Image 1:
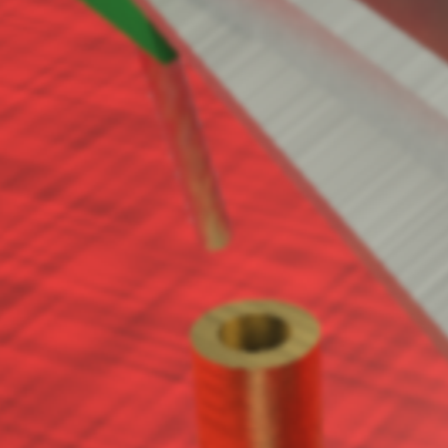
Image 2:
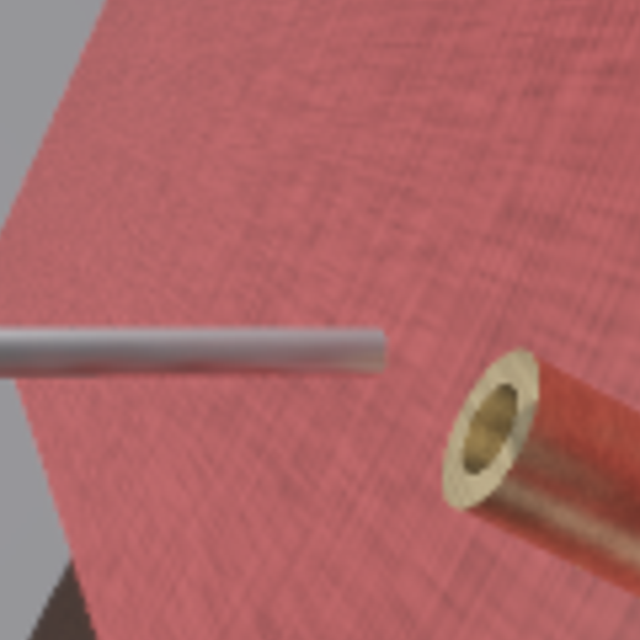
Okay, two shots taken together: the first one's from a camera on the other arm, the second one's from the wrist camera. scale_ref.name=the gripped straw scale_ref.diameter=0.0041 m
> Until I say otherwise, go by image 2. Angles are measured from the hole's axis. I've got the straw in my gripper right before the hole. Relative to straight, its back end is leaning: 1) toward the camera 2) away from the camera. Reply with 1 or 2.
1

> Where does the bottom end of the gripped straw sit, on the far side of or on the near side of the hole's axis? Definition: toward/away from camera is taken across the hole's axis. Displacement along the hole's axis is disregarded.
Far side

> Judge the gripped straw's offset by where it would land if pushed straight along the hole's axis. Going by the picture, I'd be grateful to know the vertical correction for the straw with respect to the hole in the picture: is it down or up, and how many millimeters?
Down, 2 mm

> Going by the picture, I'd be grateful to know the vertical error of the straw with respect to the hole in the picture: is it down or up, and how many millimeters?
Up, 2 mm
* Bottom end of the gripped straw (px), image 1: [215, 235]
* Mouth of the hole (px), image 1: [255, 332]
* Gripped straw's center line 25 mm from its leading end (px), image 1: [168, 86]
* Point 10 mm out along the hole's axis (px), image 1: [250, 254]
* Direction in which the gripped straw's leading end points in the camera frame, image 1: [0.16, 0.52, 0.84]
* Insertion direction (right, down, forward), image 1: [0.04, 0.82, 0.57]
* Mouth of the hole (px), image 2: [489, 428]
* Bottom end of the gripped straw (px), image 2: [378, 351]
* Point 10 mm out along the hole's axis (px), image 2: [392, 380]
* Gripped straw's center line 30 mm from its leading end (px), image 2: [37, 352]
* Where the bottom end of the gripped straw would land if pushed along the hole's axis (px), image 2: [475, 400]
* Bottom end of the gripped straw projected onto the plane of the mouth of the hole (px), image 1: [220, 315]

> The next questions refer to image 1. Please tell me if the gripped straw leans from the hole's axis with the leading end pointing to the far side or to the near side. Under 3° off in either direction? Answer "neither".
Far side

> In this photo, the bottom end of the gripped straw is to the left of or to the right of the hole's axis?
Left

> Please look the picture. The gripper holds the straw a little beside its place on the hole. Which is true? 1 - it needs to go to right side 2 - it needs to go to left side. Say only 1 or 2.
1
